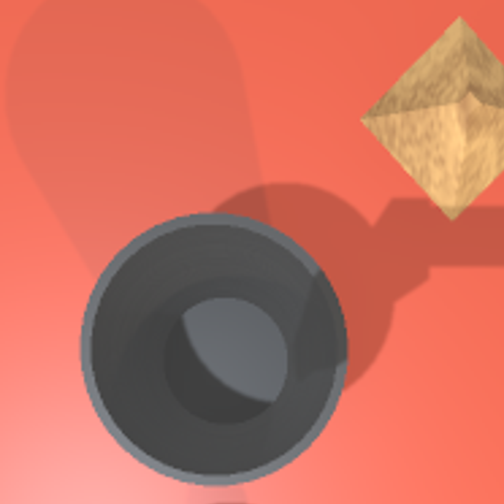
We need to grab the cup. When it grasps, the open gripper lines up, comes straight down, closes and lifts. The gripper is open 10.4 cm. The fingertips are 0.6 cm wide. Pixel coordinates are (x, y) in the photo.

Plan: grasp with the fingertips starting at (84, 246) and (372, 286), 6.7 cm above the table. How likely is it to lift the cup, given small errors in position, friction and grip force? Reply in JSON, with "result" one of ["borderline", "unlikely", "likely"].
{"result": "unlikely"}
